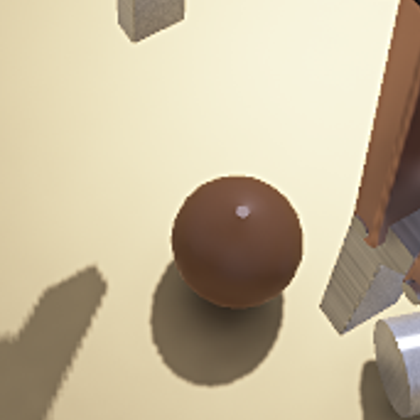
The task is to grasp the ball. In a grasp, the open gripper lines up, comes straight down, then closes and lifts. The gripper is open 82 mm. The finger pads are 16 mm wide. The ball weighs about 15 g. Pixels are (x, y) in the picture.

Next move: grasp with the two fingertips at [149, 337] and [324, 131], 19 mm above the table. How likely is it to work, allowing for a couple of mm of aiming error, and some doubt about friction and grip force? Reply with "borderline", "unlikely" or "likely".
likely
